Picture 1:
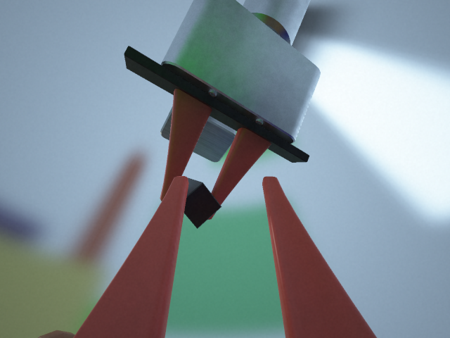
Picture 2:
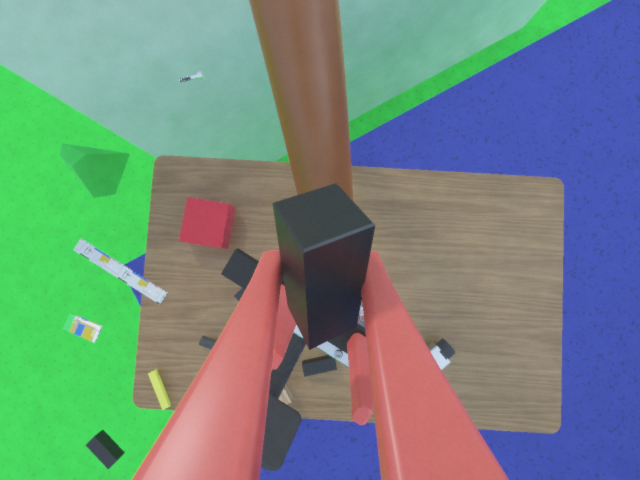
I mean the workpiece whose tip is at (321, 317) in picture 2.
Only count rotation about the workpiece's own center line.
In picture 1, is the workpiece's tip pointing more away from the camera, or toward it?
Toward

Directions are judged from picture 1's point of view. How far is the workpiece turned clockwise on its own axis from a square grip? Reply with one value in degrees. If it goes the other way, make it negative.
27.2
